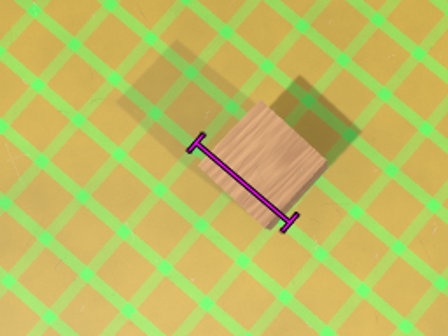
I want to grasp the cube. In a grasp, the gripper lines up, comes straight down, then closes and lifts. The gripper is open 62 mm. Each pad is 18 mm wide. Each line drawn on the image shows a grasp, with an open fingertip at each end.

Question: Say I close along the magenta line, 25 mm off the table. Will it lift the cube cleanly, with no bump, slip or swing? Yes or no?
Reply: Yes
